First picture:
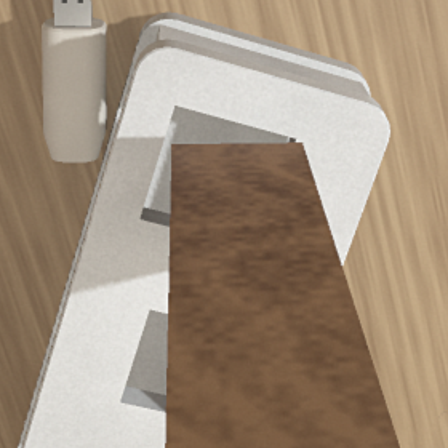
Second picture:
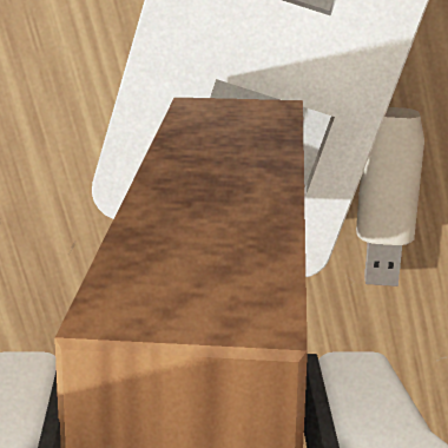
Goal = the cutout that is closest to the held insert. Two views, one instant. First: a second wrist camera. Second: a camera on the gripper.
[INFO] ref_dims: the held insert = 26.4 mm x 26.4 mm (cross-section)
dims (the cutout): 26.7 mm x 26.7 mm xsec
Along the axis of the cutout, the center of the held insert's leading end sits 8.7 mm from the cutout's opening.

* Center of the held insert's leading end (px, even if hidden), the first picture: (236, 202)
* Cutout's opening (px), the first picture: (217, 179)
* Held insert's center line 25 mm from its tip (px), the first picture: (243, 256)
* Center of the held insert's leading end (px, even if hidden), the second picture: (237, 158)
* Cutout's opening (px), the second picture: (256, 154)
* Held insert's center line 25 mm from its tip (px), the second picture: (229, 199)
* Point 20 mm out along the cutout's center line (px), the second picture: (251, 184)
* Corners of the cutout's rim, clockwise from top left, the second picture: (215, 78), (334, 117), (294, 227), (180, 190)
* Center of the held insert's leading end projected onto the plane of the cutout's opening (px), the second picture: (239, 146)
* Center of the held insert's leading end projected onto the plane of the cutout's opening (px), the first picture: (234, 185)

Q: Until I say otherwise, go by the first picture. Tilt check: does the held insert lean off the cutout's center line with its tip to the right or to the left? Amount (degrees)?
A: 0°

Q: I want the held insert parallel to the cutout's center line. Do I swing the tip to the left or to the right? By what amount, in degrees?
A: 0°

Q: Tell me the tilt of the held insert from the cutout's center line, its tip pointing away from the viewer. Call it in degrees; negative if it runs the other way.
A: 0

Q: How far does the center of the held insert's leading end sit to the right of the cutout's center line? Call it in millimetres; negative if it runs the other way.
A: 3.4

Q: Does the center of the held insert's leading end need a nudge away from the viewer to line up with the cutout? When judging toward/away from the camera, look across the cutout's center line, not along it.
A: No

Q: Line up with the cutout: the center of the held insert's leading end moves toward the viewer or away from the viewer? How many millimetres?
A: 2.0 mm toward

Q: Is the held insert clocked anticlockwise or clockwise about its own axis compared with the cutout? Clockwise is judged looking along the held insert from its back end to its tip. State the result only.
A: Anticlockwise

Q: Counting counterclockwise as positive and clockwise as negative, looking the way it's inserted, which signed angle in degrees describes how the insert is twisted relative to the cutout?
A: 17°
